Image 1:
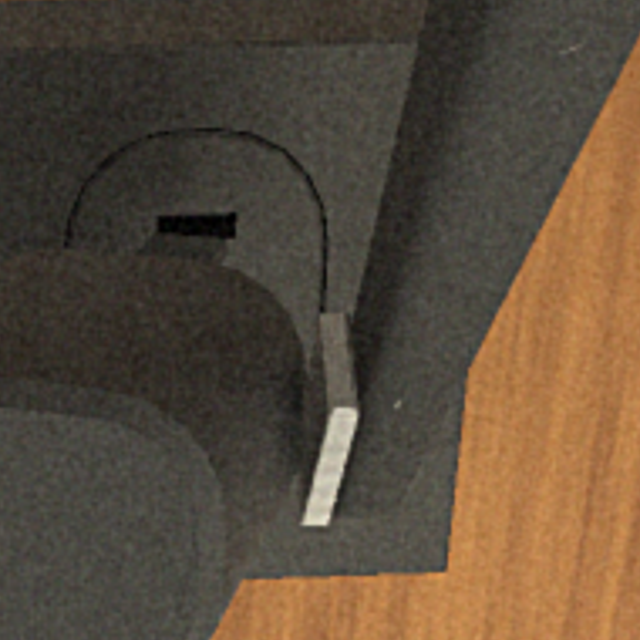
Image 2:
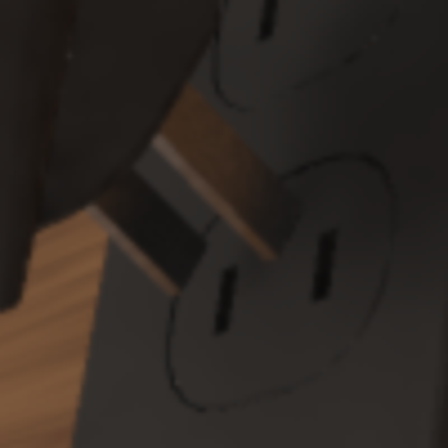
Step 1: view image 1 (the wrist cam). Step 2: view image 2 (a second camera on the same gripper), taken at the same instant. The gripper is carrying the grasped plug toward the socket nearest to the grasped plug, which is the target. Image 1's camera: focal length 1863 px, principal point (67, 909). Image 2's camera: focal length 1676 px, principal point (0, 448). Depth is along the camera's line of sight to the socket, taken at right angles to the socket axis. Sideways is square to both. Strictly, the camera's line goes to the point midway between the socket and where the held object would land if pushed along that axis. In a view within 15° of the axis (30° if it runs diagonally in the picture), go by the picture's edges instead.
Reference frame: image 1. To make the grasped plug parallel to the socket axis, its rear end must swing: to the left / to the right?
right
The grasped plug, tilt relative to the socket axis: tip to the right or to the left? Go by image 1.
right
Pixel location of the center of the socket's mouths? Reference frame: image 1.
(195, 299)
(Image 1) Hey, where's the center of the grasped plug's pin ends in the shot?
(189, 317)
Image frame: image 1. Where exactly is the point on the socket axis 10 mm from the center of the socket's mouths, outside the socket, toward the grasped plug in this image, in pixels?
(205, 338)
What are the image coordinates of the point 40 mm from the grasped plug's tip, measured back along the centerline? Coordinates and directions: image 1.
(47, 508)
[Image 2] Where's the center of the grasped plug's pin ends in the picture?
(238, 254)
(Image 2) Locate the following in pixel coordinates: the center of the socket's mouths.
(273, 283)
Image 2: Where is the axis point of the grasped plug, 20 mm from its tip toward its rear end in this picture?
(87, 100)
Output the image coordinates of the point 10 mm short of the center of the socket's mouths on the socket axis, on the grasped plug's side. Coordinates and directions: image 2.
(192, 239)
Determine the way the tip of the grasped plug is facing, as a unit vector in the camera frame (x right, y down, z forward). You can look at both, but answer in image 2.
[0.70, 0.62, 0.36]
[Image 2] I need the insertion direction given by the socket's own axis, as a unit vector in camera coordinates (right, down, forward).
[0.80, 0.33, 0.50]
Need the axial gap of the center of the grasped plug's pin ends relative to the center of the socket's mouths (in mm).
4.6 mm
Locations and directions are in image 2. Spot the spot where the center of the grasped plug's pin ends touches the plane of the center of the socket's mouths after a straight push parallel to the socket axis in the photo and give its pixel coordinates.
(274, 274)
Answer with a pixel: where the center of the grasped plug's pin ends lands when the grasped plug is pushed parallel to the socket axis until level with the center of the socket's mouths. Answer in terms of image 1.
(185, 300)
